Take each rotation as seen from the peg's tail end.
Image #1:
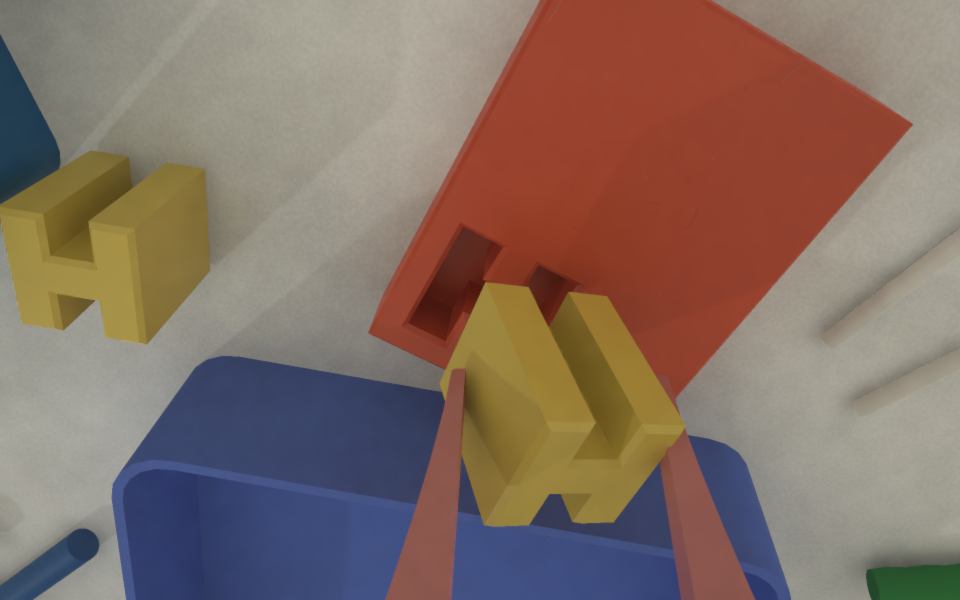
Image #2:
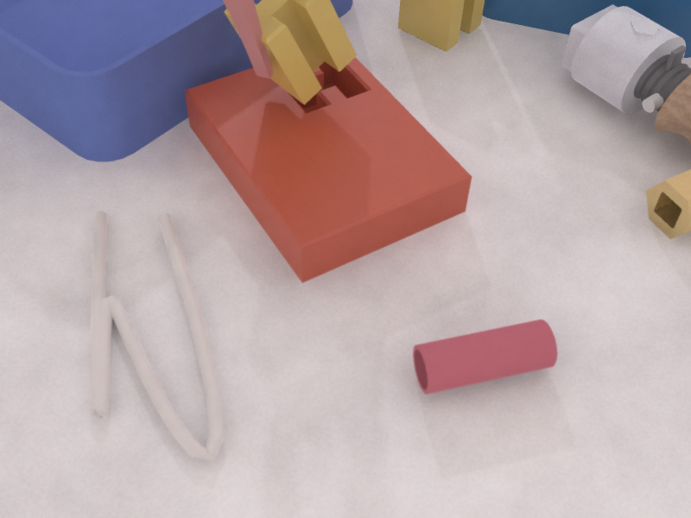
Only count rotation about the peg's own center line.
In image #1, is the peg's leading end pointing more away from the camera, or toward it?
away
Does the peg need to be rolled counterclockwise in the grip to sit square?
yes
